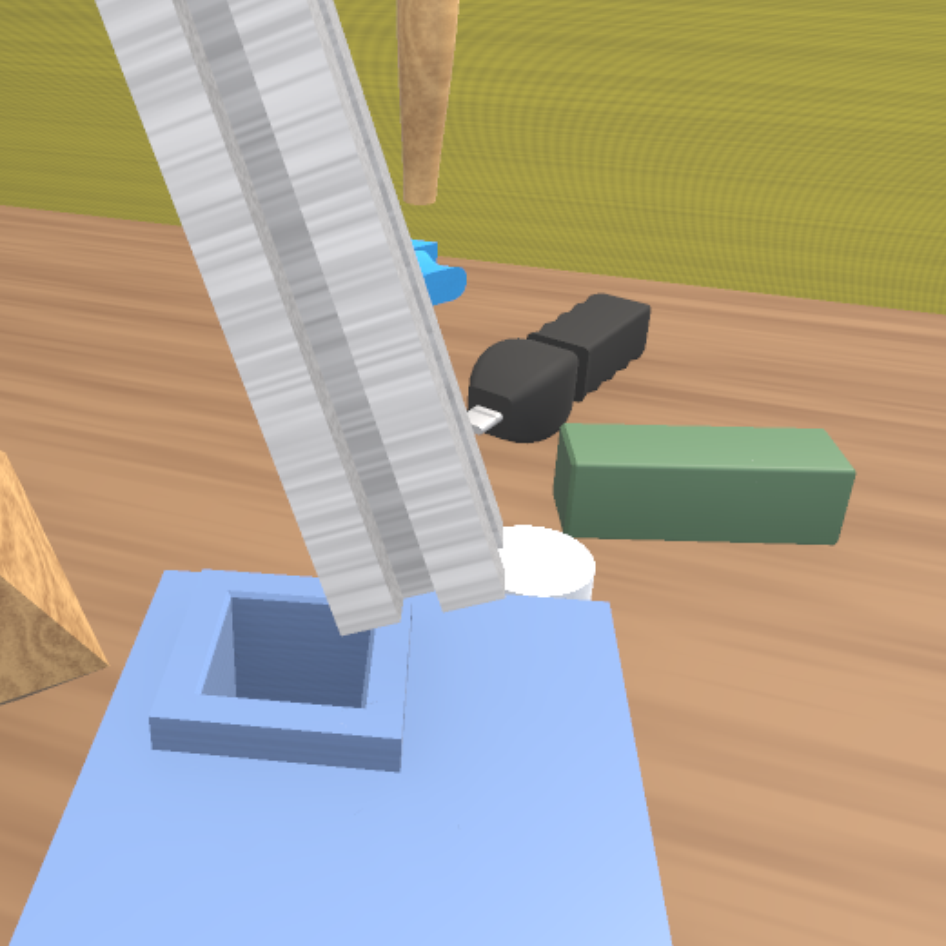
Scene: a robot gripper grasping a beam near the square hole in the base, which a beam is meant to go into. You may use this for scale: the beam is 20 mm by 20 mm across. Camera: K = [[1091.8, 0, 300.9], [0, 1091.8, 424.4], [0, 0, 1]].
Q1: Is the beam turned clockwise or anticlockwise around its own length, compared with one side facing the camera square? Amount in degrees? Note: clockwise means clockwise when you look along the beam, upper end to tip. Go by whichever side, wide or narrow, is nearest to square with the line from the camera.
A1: 12° clockwise

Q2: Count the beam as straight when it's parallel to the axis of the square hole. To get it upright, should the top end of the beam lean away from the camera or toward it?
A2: toward

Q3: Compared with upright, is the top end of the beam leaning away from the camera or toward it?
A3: away

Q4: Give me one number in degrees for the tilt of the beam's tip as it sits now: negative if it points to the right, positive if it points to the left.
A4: -20°

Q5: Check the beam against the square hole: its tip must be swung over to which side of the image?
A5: Left

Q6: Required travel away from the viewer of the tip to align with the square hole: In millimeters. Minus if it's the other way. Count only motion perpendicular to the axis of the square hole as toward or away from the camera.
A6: 2.4

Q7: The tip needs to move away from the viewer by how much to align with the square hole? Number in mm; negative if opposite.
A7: 2.4
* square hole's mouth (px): (291, 645)
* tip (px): (425, 576)
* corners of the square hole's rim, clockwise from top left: (231, 593), (373, 604), (360, 704), (200, 690)
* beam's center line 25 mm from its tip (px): (361, 395)
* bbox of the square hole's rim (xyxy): [200, 593, 373, 704]
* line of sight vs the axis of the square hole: 50°
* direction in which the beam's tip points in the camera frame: [0.34, 0.90, 0.29]

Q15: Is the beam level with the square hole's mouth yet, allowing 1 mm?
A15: no
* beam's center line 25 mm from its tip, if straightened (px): (435, 398)
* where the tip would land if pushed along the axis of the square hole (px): (421, 660)
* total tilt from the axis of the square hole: 22°
